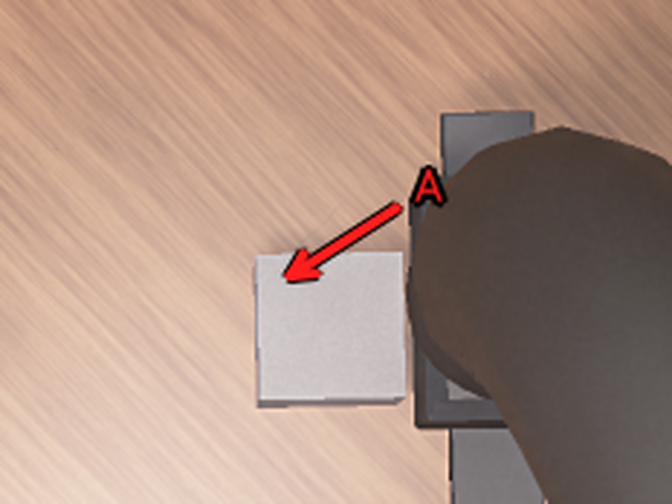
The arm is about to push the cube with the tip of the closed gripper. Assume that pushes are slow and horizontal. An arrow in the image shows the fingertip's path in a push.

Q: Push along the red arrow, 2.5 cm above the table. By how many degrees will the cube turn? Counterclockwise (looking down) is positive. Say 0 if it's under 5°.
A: 15
